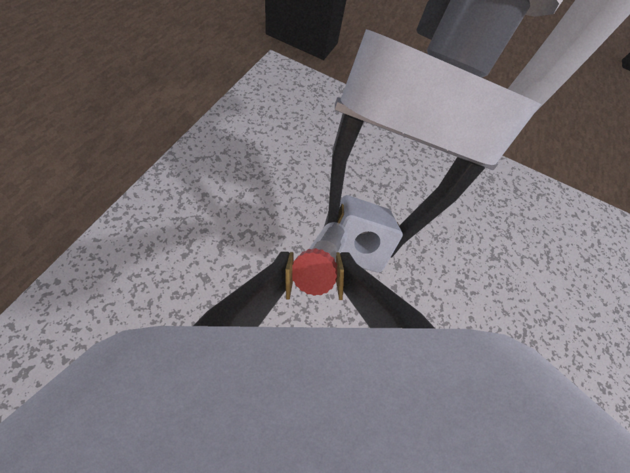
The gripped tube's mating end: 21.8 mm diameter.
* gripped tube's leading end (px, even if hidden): (334, 234)
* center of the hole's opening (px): (367, 242)
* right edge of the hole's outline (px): (380, 240)
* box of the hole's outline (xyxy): [354, 231, 380, 253]
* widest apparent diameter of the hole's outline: 26 px
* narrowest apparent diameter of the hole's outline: 22 px
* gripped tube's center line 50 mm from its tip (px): (323, 255)
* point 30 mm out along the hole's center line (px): (372, 262)
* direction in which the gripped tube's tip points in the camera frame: [0.22, -0.30, 0.93]
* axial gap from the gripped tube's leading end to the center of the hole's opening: 2.9 mm
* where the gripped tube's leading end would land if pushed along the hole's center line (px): (334, 232)
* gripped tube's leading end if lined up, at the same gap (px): (367, 244)

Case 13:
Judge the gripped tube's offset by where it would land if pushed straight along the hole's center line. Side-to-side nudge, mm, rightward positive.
25.7 mm

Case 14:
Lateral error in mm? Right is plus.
-25.7 mm

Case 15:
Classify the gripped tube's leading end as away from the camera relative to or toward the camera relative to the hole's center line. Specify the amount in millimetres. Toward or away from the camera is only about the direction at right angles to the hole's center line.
toward, 15.7 mm

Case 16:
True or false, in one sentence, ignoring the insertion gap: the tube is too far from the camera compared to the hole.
False, it is not too far from the camera.

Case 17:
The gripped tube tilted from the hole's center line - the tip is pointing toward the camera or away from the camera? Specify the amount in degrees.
away, 14°

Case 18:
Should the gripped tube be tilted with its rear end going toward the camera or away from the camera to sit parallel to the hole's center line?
away

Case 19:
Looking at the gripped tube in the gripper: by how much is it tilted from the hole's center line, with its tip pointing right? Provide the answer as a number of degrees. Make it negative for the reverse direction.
9

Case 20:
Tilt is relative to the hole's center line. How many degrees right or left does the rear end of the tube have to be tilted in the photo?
9° right.
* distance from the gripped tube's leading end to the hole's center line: 30.1 mm
